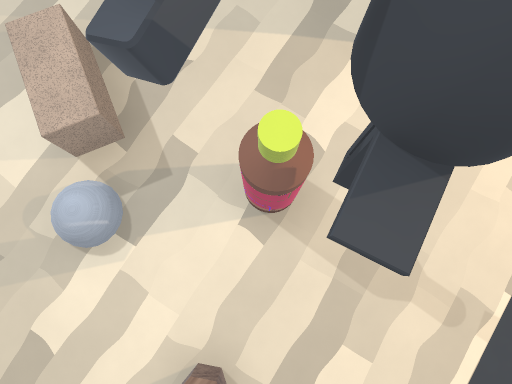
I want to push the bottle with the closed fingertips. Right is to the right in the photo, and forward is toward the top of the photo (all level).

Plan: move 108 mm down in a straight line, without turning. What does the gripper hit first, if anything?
Nothing
